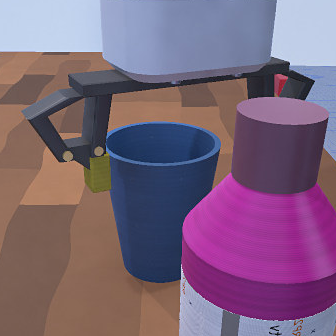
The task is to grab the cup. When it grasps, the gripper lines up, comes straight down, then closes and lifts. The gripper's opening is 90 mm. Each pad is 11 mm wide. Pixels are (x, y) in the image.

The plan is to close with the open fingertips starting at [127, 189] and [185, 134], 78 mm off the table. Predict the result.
It's held firmly, and lifts cleanly.
